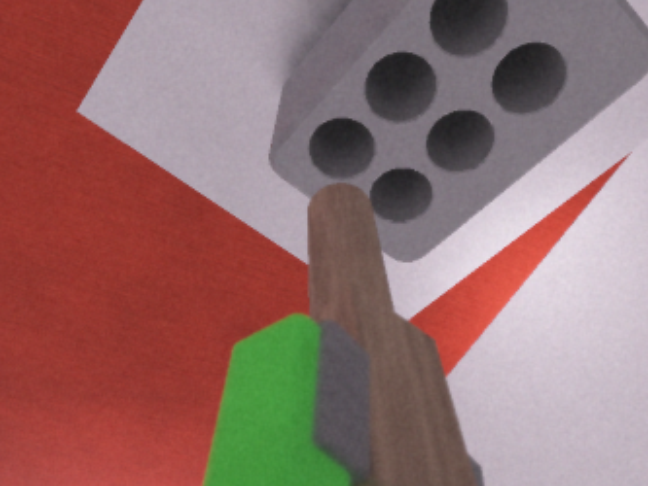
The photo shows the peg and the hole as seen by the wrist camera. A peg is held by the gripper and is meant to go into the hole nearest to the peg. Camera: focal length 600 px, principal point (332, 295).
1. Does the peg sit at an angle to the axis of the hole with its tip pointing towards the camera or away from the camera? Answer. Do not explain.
Away
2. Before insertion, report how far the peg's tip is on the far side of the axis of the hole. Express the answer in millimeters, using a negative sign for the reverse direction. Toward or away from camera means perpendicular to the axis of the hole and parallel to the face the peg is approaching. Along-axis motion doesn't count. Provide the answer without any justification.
-1.1
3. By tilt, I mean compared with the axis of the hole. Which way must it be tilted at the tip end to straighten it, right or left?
right
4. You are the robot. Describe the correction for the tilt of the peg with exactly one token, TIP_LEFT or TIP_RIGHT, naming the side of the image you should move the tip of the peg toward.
TIP_RIGHT
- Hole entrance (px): (341, 149)
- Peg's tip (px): (339, 213)
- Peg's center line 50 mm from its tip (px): (357, 364)
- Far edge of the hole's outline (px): (341, 178)
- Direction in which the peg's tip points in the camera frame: [-0.05, -0.58, 0.81]
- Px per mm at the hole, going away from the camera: 3.5
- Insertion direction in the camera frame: [0.02, -0.66, 0.75]
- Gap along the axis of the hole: 31.4 mm
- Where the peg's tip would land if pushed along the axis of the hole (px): (341, 145)
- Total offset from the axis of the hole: 1.1 mm
